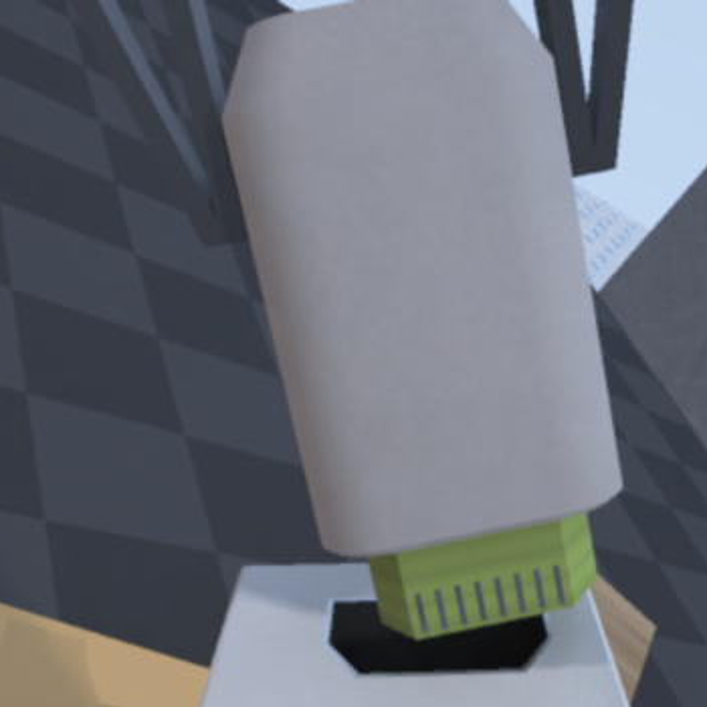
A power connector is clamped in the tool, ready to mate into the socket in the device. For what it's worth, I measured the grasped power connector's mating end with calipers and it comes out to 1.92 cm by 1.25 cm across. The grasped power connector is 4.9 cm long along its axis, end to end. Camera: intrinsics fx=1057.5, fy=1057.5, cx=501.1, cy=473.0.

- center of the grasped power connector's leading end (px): [489, 598]
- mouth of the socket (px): [438, 633]
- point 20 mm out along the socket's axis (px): [437, 421]
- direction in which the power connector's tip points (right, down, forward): [0.18, 0.95, 0.24]
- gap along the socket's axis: 3 mm
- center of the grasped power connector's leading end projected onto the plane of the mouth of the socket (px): [489, 631]
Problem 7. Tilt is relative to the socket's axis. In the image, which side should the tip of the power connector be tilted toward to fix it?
Left
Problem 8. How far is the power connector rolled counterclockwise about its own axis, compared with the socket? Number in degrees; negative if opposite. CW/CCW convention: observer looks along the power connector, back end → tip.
1
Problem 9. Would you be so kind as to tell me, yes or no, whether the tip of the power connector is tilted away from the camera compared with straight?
No
